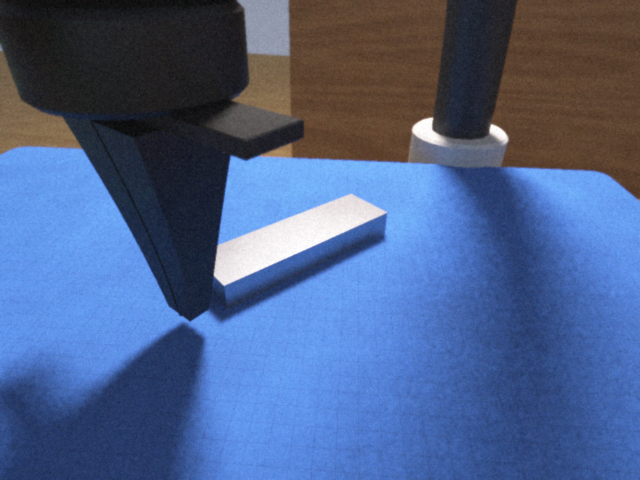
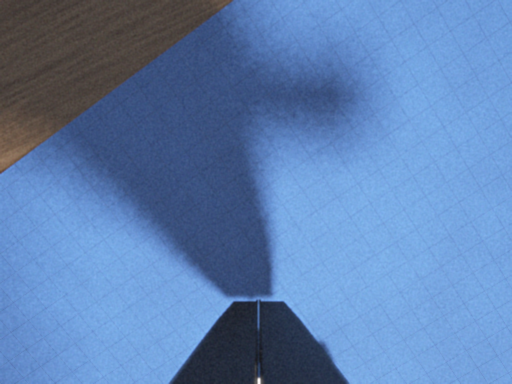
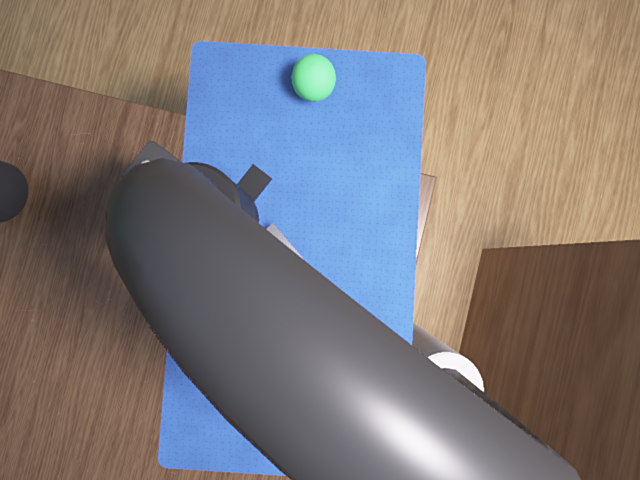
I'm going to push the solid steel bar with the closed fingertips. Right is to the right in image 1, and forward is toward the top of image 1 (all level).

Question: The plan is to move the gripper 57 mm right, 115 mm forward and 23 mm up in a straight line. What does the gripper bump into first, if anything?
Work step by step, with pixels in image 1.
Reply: Path of the gripper's tip: [189, 310] to [310, 171]
Height above the table: 10 mm to 33 mm
After 13 mm, a finger hits the solid steel bar at [224, 285].
Answer: The solid steel bar
